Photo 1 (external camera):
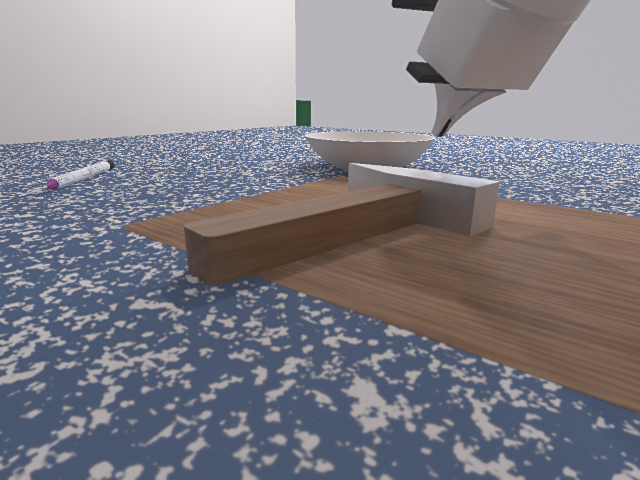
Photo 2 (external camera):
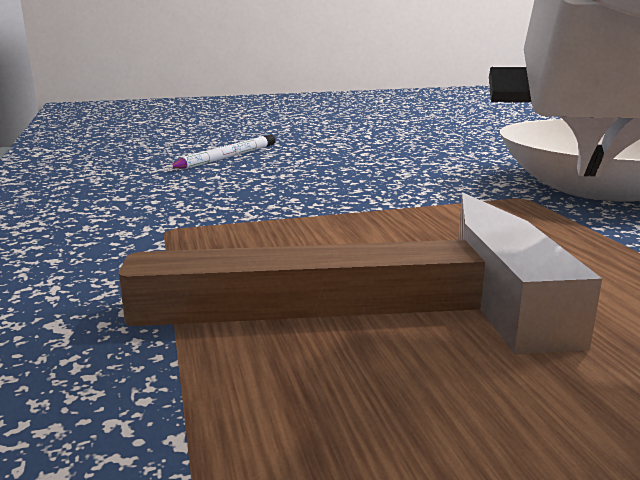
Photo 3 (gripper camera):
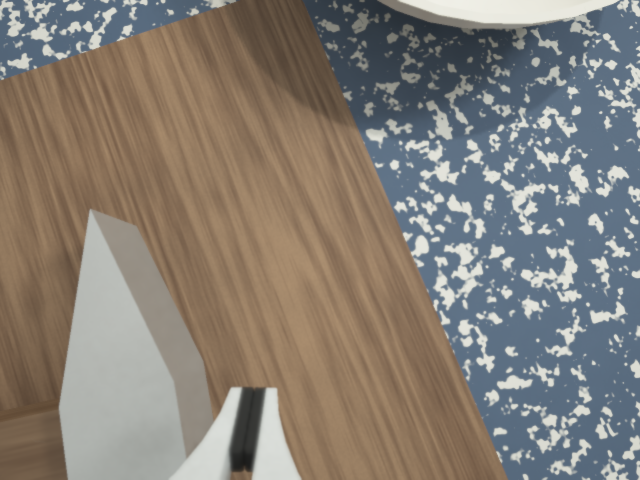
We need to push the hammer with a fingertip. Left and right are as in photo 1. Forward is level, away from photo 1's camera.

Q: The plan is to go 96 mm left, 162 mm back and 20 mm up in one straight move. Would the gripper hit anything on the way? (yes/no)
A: no
